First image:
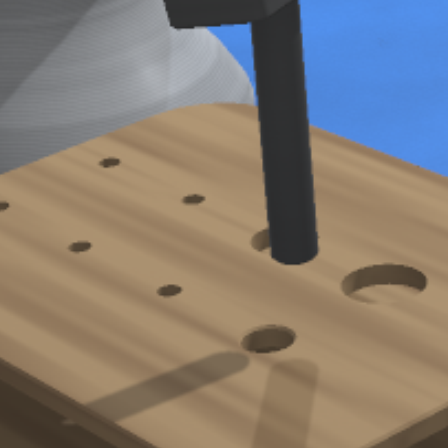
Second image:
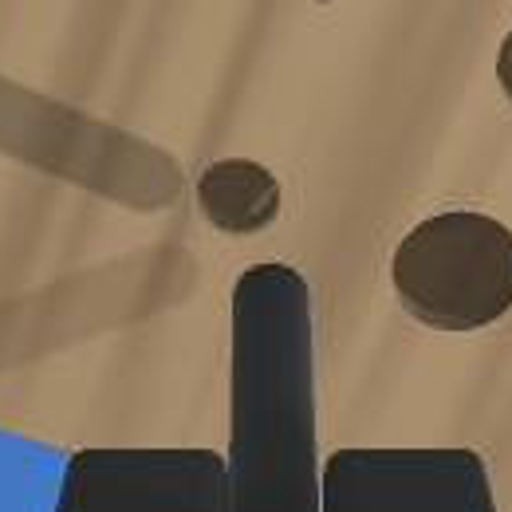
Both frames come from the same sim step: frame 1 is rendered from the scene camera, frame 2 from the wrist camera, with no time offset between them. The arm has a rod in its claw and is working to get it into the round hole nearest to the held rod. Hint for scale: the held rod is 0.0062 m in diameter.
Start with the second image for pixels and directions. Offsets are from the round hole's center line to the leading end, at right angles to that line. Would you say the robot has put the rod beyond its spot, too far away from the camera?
Yes
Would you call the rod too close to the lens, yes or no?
No
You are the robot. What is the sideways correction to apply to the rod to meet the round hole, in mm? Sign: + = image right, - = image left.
-3 mm
